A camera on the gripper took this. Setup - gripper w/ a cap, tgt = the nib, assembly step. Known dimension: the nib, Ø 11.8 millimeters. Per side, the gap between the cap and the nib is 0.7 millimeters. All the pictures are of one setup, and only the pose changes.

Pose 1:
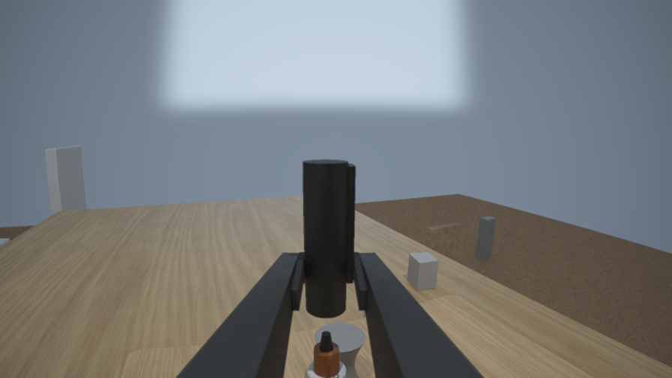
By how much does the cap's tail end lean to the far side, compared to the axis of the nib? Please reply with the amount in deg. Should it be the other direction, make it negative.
0
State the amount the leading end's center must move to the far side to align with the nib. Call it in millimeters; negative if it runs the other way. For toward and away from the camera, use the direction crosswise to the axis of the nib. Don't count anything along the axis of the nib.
0.0
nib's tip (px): [326, 333]
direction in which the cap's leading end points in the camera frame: [-0.01, 0.98, 0.17]

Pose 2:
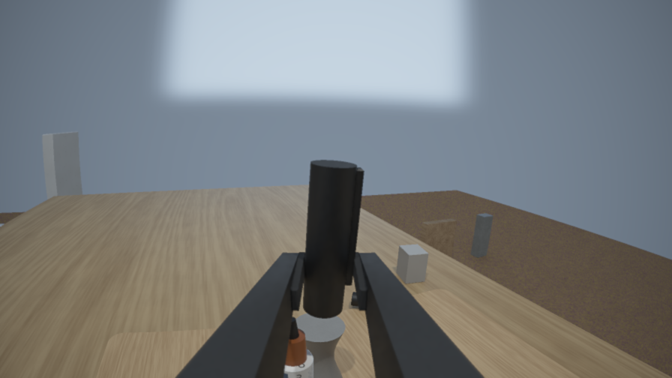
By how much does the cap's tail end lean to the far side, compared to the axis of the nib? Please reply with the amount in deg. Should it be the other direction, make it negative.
-2
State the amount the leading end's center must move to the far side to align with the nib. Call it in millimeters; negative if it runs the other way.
-4.1
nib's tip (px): [291, 319]
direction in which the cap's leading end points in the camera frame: [-0.08, 0.97, 0.23]

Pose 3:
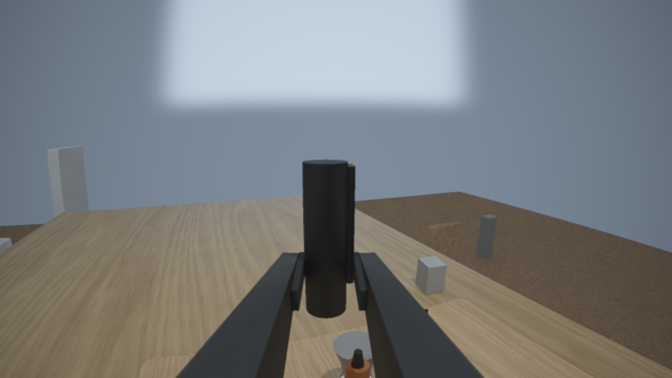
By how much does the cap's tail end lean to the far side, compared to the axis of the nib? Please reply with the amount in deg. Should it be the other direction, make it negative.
0
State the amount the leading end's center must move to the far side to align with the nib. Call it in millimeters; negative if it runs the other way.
0.9
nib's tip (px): [358, 351]
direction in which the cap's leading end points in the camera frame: [0.00, 0.98, 0.18]
